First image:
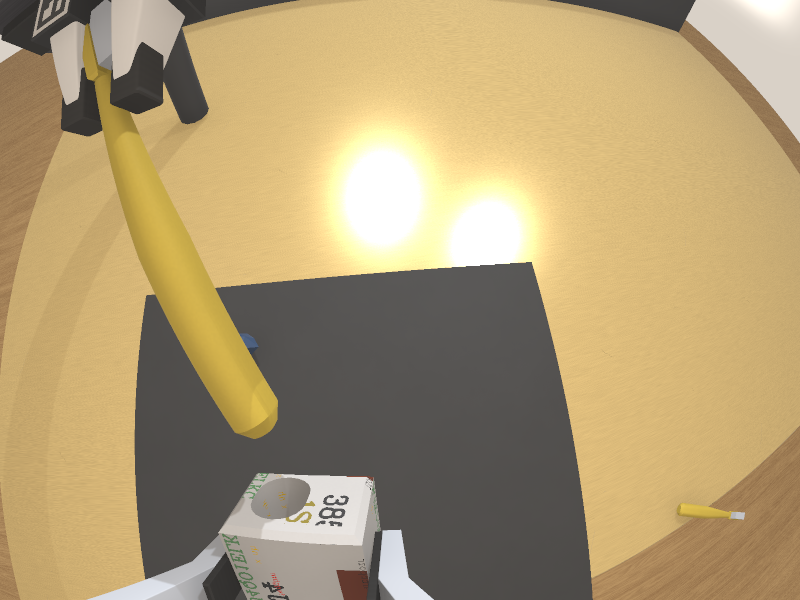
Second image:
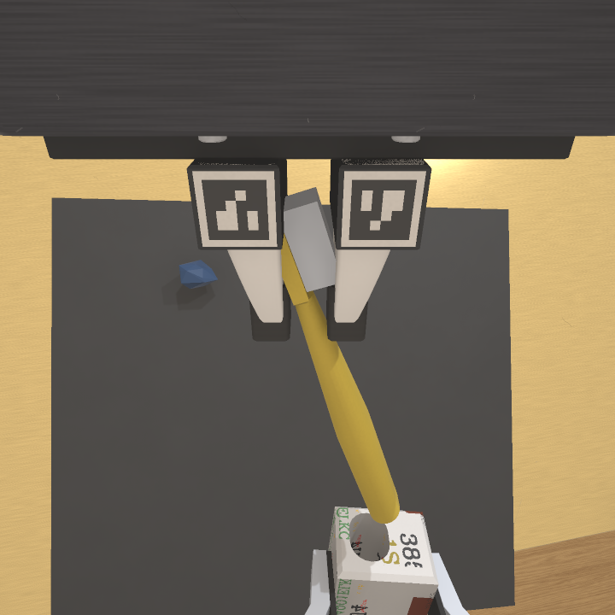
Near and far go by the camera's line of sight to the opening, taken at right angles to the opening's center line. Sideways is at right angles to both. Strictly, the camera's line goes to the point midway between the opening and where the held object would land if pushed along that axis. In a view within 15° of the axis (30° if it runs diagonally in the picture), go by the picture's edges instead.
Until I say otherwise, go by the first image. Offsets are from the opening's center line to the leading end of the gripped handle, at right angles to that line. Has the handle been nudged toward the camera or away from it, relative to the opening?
Toward it

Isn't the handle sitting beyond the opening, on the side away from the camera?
No

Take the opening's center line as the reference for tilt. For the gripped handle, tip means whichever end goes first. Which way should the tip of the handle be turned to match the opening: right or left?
Left

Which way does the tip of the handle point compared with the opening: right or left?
Right
